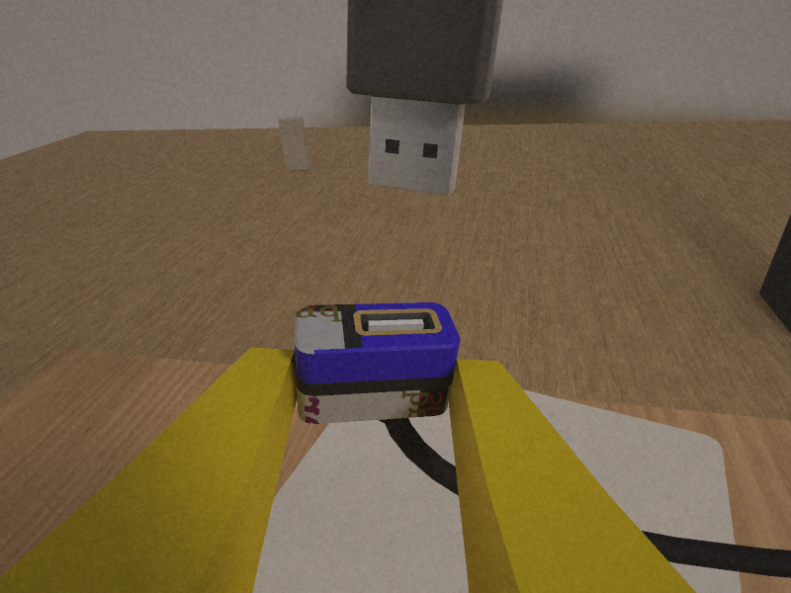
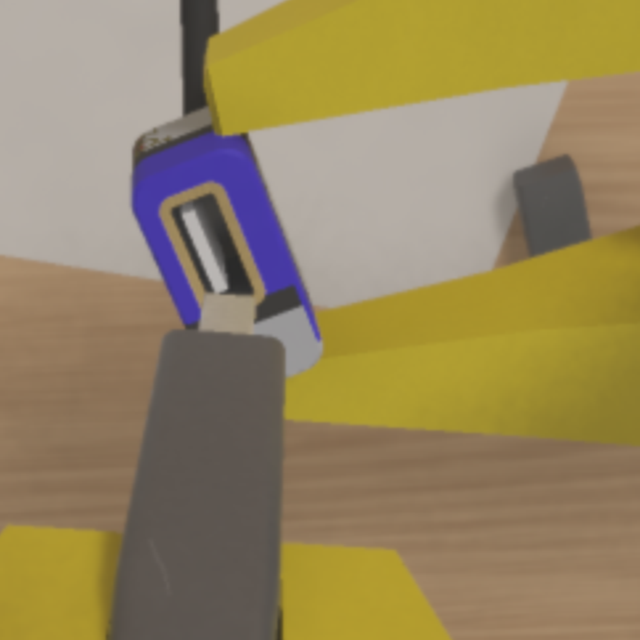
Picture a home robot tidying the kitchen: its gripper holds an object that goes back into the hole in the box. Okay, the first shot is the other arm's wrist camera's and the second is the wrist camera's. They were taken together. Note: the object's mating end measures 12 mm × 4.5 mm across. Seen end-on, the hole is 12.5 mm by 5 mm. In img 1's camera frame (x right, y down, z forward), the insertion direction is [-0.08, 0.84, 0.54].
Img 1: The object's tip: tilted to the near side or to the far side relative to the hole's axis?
Near side
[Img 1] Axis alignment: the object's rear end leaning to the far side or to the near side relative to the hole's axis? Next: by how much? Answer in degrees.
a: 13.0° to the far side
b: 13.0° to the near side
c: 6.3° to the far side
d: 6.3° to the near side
c
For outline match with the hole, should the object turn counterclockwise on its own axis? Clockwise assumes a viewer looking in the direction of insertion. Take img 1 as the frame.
Yes
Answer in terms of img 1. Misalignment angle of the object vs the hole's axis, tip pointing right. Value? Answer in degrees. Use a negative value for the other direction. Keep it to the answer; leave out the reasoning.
+1.0
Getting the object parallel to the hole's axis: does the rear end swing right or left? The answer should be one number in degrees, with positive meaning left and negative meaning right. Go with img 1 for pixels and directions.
-1.0
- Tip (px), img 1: (411, 187)
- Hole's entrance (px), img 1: (397, 321)
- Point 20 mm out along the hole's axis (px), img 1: (408, 212)
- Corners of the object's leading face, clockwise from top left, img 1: (367, 185), (376, 179), (455, 189), (450, 196)
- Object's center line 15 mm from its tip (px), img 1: (420, 72)
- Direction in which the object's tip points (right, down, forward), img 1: [-0.07, 0.89, 0.44]
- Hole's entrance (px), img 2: (213, 252)
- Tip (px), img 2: (225, 354)
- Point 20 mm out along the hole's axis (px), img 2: (223, 336)
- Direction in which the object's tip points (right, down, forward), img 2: [0.04, -0.52, 0.85]
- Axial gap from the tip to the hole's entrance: 23.9 mm
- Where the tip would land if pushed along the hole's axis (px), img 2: (213, 250)
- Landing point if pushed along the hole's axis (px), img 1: (398, 321)
